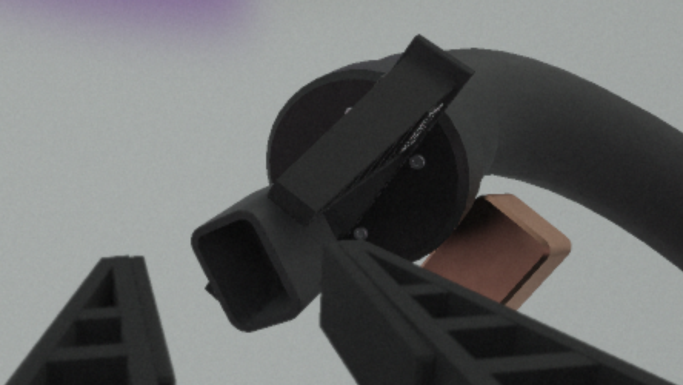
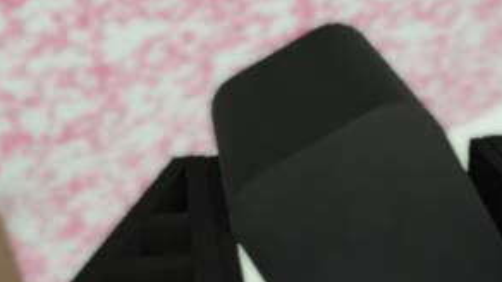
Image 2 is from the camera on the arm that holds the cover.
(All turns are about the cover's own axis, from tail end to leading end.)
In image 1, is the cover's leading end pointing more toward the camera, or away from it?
toward
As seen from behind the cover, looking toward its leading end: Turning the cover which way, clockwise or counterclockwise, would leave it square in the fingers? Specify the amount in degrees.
28.1° clockwise
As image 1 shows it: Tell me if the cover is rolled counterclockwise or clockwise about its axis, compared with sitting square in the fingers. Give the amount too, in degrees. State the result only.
28.1° clockwise
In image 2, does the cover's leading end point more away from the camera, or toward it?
away
